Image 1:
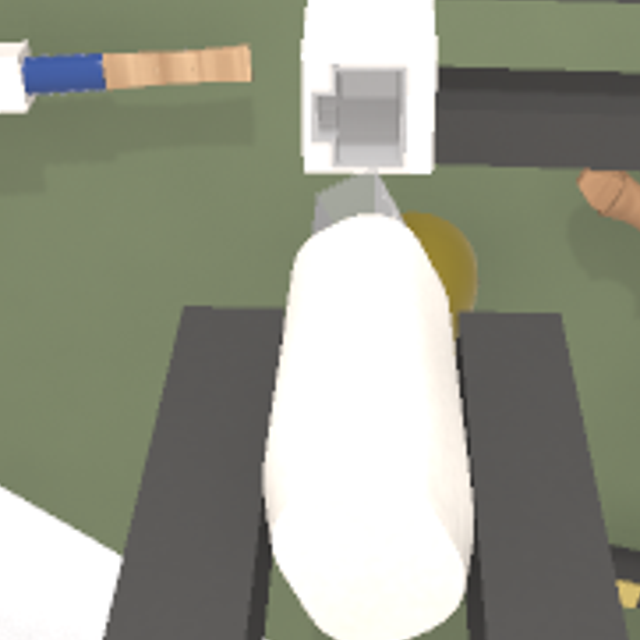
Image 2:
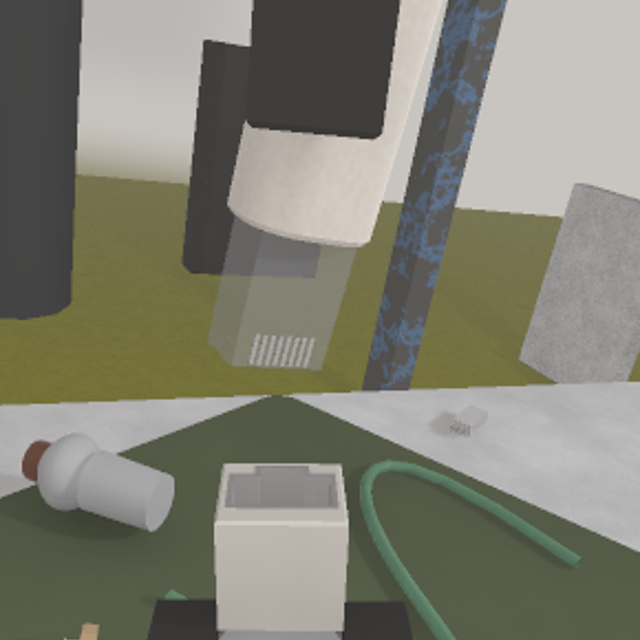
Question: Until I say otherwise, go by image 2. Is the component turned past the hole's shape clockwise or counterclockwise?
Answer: counterclockwise
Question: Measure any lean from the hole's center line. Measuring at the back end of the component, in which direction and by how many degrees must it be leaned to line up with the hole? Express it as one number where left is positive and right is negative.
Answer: +14°
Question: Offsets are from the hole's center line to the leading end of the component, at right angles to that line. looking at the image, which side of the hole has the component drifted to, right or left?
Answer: left
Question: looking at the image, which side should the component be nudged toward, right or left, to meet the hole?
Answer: right
